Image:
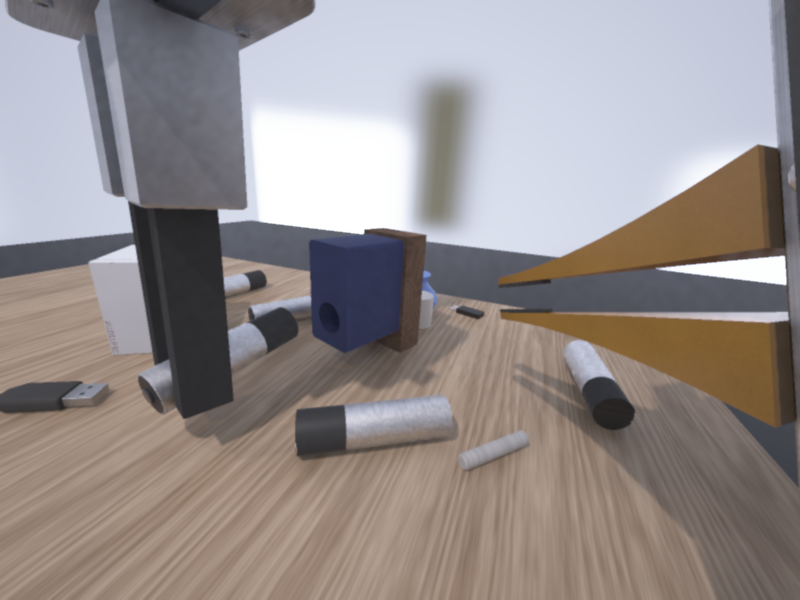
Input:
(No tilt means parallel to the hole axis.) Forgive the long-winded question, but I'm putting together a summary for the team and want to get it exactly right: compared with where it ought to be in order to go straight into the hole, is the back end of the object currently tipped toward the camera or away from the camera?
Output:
Toward
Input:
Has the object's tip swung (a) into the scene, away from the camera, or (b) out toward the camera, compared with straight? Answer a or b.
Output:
a
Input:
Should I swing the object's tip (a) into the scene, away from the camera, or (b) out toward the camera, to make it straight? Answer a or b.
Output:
b
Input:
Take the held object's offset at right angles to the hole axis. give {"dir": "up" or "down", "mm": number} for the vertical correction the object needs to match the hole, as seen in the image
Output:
{"dir": "down", "mm": 4.5}
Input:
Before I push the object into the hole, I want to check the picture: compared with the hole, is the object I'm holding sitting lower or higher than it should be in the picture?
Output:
higher
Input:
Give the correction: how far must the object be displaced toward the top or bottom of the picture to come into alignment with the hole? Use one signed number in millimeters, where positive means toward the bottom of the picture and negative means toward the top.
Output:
+4.5 mm
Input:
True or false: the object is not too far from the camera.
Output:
False
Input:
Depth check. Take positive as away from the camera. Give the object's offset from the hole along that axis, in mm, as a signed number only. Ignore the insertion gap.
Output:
+2.3
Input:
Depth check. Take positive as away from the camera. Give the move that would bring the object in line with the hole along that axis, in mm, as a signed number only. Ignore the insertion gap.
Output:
-2.3
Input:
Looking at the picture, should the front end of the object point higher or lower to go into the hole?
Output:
lower
